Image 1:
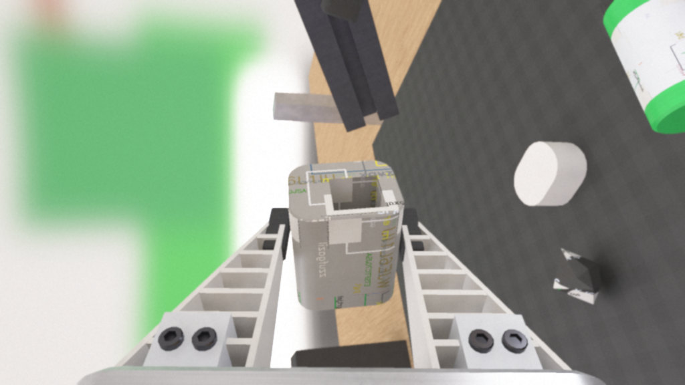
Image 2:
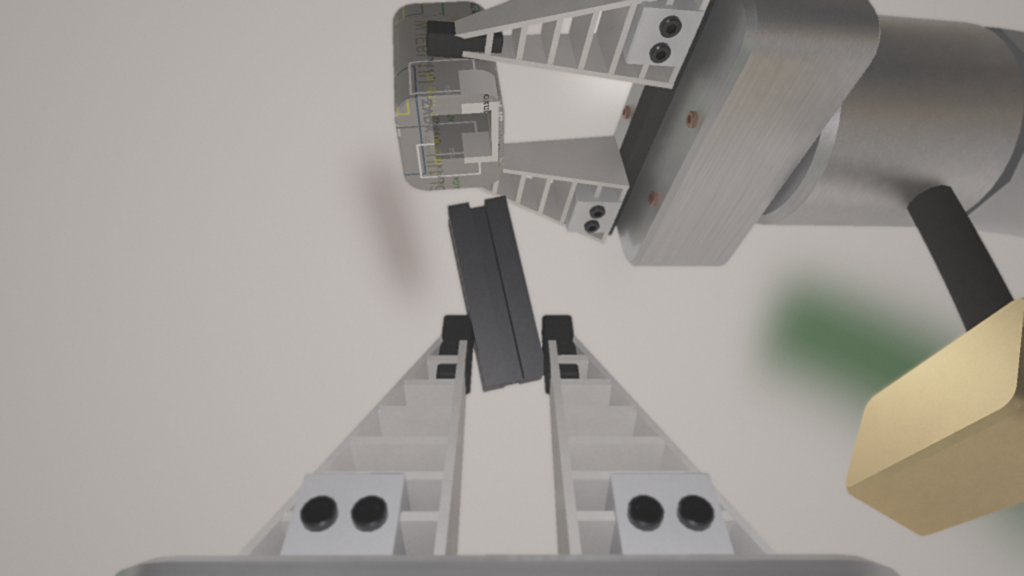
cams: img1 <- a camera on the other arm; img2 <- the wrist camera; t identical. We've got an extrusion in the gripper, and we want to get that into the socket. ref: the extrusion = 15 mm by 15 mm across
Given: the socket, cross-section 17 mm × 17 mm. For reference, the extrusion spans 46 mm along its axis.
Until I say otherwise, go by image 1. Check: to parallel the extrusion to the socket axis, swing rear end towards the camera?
no
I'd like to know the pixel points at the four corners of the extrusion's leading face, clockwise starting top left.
(339, 102), (387, 85), (399, 114), (347, 132)
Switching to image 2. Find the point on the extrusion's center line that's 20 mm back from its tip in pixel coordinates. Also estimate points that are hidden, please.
(491, 283)
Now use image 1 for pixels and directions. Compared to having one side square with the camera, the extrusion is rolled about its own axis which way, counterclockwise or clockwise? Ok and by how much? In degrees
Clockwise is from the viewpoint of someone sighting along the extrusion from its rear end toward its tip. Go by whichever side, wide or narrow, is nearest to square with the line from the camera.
0 degrees
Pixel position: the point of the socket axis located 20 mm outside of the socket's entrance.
(358, 140)
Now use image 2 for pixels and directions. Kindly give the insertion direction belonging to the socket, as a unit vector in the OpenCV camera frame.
[-0.12, -0.83, 0.55]
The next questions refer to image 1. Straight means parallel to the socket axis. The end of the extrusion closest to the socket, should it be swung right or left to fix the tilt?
It should be swung left.
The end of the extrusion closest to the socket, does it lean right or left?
It leans right.
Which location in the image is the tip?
(368, 108)
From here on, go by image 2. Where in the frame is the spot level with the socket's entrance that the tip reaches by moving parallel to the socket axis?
(466, 130)
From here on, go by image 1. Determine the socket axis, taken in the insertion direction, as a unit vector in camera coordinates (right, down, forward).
[0.00, 0.79, 0.61]
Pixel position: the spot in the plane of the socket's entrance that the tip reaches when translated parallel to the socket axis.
(364, 194)
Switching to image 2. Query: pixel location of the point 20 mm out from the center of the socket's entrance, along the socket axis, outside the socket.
(468, 187)
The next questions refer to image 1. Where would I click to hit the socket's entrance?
(356, 192)
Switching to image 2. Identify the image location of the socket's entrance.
(462, 136)
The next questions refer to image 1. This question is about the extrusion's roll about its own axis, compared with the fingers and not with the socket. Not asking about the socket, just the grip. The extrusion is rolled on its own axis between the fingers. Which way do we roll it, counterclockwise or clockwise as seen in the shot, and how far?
Counterclockwise, 4°
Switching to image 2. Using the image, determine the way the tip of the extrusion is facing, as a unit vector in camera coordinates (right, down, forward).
[-0.22, -0.95, 0.23]
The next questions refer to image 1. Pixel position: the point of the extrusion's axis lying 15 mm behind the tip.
(352, 62)
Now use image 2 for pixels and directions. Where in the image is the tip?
(475, 211)
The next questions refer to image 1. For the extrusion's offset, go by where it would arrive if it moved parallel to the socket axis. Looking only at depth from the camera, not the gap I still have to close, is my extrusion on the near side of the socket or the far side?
It's on the near side.
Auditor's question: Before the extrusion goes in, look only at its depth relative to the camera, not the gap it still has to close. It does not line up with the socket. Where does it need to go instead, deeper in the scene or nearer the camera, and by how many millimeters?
Deeper in the scene, 0.7 mm
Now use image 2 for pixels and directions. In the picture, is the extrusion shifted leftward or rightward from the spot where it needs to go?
It's shifted rightward.
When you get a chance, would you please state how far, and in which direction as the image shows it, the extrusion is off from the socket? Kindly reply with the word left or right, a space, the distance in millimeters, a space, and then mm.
right 1.3 mm
